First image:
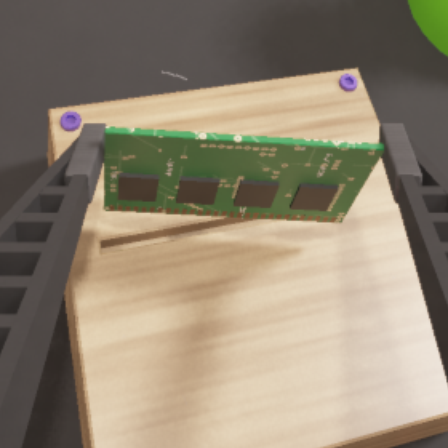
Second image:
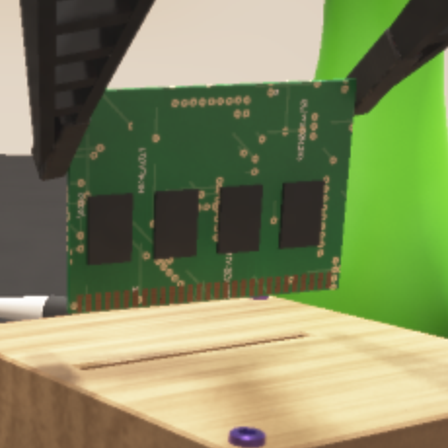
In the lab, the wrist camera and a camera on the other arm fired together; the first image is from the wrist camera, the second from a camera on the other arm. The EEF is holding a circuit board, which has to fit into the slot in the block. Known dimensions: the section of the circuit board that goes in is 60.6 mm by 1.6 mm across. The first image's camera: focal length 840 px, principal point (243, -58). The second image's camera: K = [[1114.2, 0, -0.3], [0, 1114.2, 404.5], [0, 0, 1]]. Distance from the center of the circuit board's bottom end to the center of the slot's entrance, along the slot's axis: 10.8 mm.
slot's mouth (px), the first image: (218, 224)
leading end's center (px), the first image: (224, 214)
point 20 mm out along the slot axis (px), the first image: (231, 190)
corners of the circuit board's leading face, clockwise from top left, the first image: (108, 204), (336, 217), (337, 223), (107, 211)
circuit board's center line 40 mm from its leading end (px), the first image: (245, 144)
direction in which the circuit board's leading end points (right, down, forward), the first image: [-0.13, 0.63, 0.77]
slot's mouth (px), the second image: (200, 349)
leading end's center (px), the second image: (206, 300)
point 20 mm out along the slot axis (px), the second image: (206, 254)
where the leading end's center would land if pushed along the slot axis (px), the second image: (203, 351)
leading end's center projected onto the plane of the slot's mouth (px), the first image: (217, 231)

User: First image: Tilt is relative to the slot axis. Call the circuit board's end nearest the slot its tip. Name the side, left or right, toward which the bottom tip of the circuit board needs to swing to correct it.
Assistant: left

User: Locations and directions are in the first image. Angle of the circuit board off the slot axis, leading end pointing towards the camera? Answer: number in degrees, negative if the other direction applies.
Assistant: -3

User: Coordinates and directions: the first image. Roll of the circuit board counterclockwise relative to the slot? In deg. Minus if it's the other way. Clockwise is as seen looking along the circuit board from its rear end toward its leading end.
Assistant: -15

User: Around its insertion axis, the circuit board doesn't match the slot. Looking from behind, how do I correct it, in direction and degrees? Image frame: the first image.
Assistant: Counter-clockwise by 15°

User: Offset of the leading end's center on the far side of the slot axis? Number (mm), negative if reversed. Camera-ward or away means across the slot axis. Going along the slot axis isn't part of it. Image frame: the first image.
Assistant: -2.0

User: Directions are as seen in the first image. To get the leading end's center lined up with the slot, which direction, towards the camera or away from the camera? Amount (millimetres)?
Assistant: away, 2.0 mm
